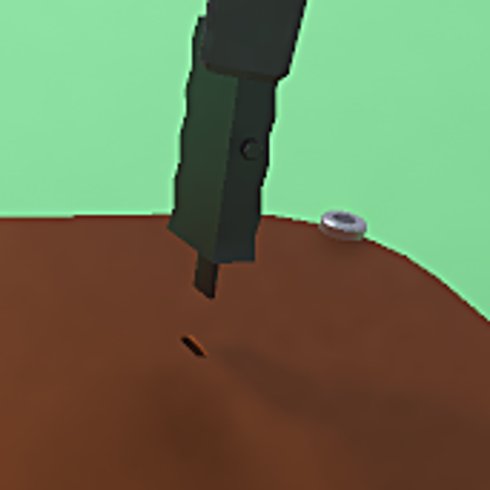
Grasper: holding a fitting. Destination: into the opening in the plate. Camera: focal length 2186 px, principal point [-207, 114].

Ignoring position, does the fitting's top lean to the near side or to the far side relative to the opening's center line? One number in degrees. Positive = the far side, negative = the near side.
5

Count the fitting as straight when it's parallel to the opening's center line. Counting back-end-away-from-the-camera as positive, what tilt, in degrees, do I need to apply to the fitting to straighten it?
-5 degrees

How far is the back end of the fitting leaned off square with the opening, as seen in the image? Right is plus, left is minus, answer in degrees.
-4°

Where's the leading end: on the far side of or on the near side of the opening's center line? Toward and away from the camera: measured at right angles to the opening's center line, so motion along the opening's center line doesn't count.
Far side

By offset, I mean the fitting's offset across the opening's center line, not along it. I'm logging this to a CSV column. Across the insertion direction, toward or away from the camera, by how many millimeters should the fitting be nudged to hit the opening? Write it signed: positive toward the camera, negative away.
1.3

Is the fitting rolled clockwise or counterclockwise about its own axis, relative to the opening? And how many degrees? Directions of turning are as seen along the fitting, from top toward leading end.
Unclear from this view: probably between 23° clockwise and 11° counterclockwise. A closer look or another angle would help.
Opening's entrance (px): [193, 345]
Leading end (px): [203, 292]
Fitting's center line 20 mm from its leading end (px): [229, 104]
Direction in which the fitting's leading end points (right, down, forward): [-0.08, 0.96, 0.28]
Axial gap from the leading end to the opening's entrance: 5.5 mm
